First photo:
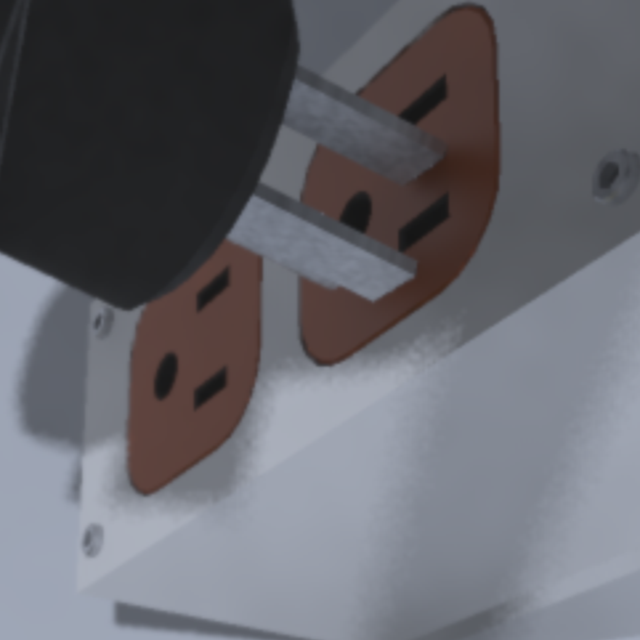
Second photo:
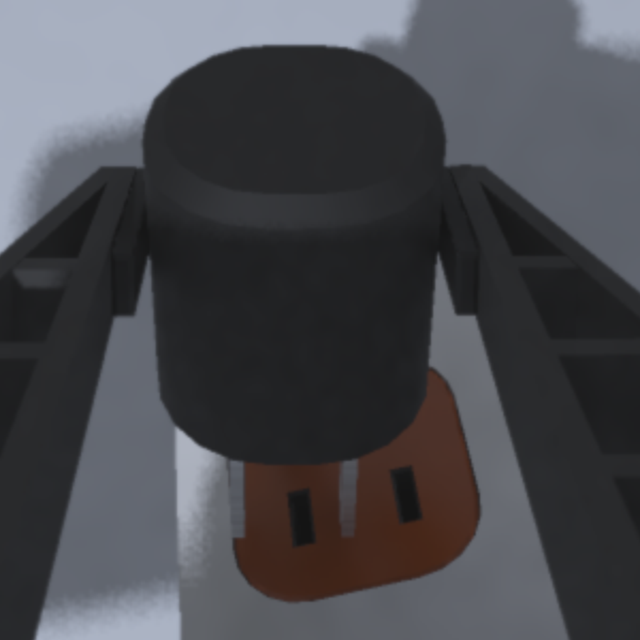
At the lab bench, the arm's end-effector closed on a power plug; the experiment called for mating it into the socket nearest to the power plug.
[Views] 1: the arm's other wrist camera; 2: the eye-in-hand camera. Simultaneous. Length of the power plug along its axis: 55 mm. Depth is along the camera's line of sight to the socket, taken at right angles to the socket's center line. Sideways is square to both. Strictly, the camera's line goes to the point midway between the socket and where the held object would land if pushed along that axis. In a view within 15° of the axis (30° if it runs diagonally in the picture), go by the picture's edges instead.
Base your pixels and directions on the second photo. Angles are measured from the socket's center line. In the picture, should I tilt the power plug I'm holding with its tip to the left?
No

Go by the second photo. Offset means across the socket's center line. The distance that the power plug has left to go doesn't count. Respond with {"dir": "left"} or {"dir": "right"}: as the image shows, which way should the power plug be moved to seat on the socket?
{"dir": "right"}

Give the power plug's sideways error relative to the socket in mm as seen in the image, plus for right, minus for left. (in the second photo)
-6.8 mm

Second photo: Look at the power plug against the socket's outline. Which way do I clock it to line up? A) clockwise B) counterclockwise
B
